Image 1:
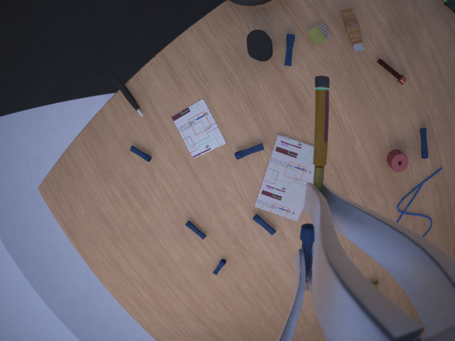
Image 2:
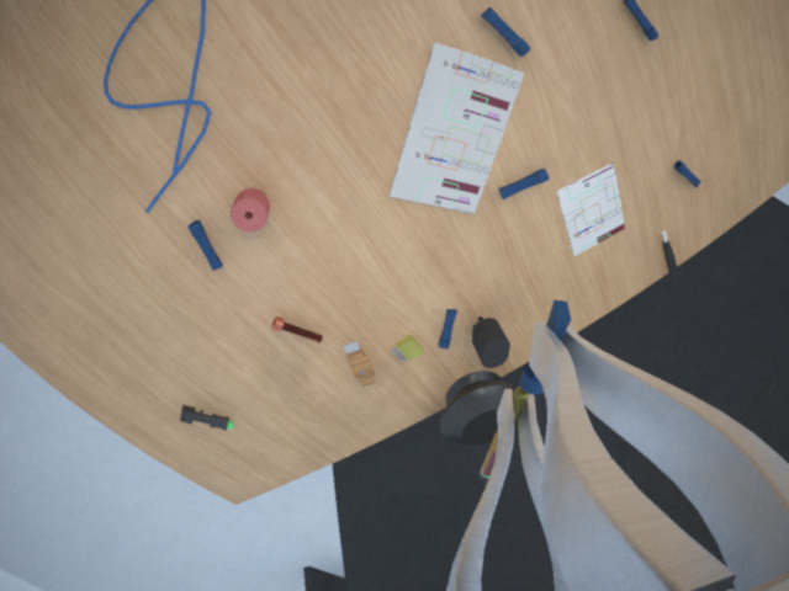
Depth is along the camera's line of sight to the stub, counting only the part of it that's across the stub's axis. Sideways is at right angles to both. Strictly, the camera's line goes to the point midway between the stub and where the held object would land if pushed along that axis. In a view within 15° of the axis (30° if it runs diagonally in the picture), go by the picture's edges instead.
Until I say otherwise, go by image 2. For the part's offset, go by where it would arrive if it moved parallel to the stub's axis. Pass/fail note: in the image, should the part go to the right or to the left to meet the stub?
To the left

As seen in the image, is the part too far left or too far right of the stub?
Too far right

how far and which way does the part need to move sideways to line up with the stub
3 mm left
